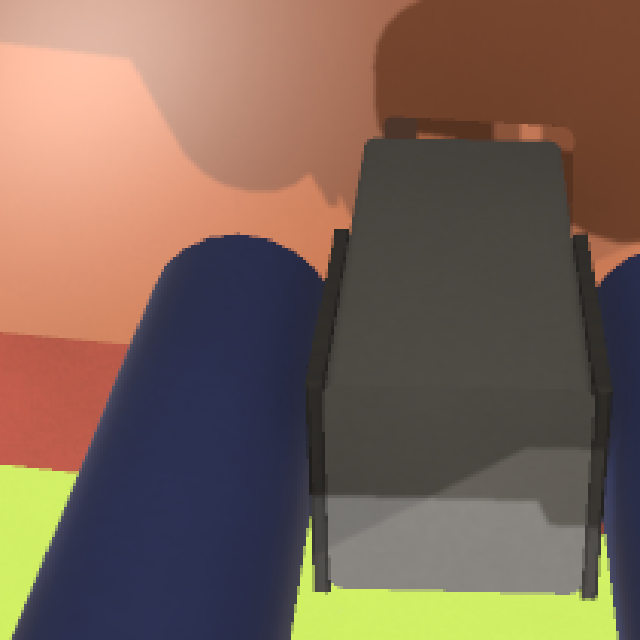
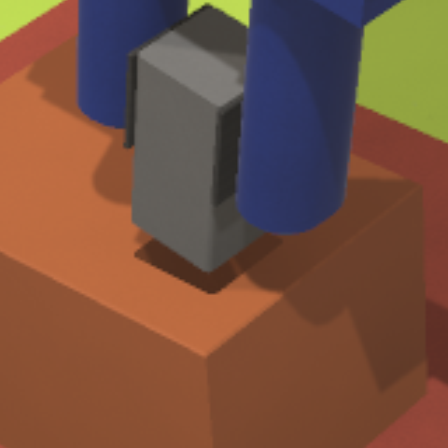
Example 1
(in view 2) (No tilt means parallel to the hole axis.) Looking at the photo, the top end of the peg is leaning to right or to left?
right

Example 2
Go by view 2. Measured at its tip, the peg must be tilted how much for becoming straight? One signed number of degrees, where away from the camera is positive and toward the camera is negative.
-6°

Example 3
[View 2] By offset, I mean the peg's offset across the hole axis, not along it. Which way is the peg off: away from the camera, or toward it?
away
